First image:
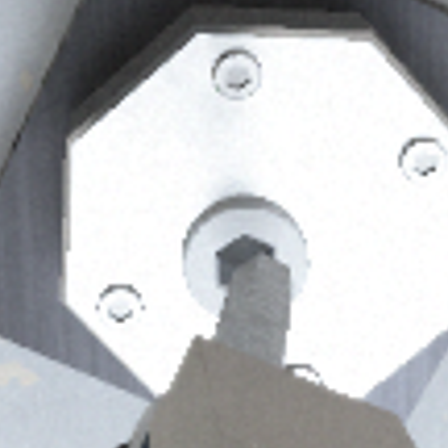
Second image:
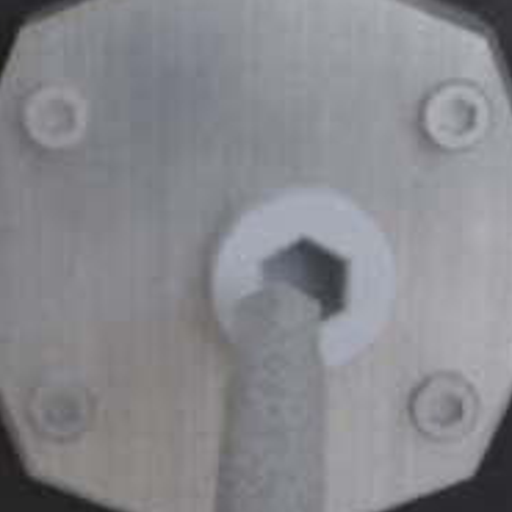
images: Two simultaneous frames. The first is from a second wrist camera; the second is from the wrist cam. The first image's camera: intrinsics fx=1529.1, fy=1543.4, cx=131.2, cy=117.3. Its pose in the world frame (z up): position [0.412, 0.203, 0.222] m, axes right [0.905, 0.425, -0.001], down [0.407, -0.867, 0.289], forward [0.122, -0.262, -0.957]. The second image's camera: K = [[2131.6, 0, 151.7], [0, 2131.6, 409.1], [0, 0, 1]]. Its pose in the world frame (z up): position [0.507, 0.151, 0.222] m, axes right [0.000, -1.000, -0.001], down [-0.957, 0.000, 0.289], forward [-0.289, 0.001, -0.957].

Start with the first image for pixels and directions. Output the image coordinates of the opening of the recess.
(246, 266)

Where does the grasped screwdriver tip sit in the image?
(264, 283)

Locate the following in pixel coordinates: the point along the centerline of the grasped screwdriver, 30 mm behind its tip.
(247, 351)

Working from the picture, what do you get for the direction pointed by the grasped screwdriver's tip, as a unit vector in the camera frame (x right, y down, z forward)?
[0.15, -0.14, 0.98]

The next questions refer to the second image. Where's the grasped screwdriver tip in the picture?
(278, 320)

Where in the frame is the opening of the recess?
(303, 287)

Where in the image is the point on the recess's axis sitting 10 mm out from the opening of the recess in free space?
(310, 314)

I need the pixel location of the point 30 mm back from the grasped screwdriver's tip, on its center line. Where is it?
(270, 490)

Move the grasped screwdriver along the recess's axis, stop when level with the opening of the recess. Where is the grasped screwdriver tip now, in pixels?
(270, 287)

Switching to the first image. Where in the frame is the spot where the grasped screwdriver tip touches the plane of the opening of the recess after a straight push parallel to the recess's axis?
(256, 247)

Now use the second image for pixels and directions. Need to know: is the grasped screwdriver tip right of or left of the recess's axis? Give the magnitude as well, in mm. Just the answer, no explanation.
Left, 3.1 mm

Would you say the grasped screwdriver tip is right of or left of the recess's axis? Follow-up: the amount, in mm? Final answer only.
Left, 3.1 mm

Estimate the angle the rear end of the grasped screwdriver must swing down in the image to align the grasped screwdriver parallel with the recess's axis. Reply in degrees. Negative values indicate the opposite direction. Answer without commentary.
-11

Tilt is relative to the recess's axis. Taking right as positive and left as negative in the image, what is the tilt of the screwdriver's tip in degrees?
4°
